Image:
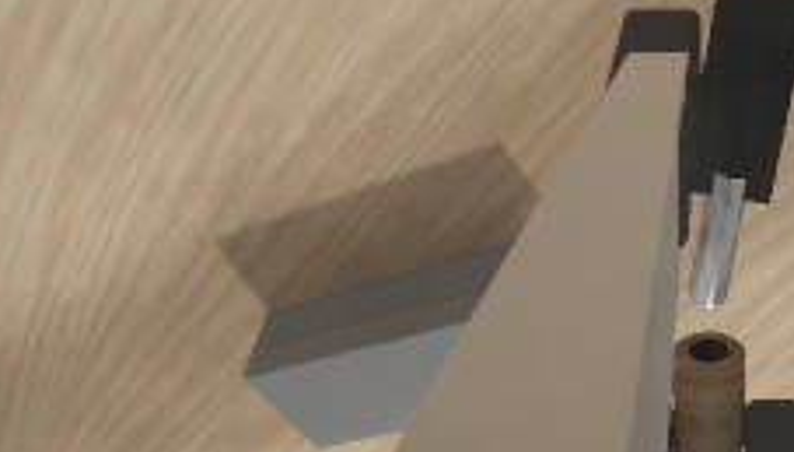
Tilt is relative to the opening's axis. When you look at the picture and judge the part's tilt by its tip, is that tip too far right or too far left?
The tip is too far left.
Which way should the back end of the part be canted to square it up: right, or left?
It should be canted left.
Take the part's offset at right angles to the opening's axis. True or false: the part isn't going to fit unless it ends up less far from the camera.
False
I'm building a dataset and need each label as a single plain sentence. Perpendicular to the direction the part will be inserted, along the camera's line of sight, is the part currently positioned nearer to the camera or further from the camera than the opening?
It is positioned nearer to the camera.
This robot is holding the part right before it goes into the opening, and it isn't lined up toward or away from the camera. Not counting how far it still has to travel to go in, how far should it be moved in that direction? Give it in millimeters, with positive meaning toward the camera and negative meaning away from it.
-3.6 mm
